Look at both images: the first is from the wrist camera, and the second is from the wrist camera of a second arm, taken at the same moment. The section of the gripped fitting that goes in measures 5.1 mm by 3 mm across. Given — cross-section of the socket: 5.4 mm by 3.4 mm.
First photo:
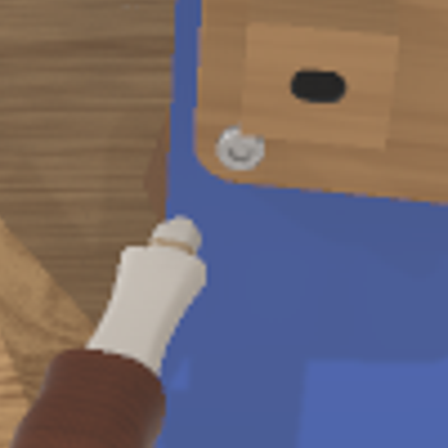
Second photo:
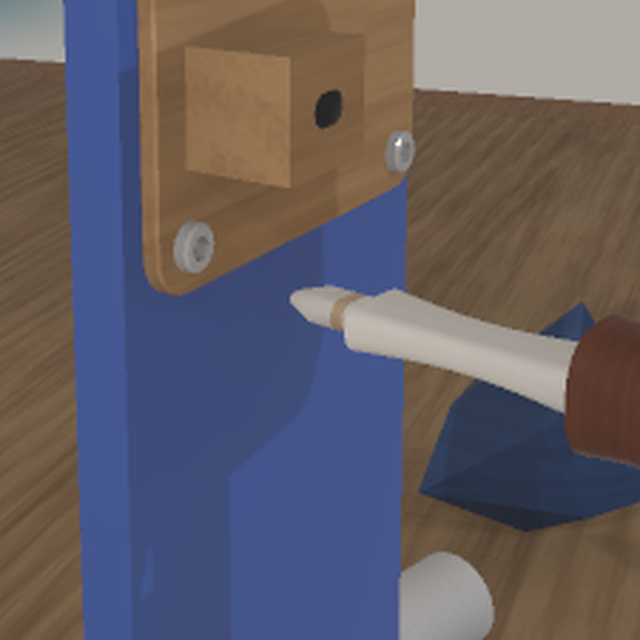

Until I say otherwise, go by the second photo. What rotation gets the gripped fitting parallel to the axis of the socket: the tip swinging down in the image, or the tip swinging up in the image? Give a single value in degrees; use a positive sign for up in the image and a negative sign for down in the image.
-2
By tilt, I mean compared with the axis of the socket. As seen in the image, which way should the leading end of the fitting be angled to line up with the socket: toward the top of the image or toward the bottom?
bottom
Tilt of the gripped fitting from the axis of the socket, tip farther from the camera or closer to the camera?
Farther
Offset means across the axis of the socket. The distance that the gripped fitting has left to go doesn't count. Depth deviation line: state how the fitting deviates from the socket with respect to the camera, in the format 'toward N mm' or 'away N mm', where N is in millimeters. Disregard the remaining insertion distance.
toward 7.1 mm
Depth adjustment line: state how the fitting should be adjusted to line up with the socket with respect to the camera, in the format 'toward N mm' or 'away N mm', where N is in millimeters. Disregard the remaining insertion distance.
away 7.1 mm
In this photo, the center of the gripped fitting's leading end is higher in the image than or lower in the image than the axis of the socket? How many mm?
Lower, 19.3 mm
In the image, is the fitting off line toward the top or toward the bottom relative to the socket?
Toward the bottom
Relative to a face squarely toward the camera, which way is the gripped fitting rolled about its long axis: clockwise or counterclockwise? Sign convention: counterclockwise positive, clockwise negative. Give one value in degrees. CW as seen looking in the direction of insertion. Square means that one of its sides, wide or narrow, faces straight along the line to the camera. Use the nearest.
25
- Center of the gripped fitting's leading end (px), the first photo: (184, 222)
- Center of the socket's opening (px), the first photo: (318, 86)
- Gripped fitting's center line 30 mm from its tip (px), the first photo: (110, 386)
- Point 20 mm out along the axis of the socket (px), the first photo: (316, 185)
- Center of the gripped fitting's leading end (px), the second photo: (297, 297)
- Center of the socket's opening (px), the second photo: (329, 109)
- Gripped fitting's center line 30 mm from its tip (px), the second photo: (577, 377)
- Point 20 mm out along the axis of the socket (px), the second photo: (510, 133)
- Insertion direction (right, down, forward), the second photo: [-0.80, -0.10, 0.59]
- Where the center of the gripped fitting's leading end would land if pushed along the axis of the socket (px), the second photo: (263, 289)
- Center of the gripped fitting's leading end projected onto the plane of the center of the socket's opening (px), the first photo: (187, 203)
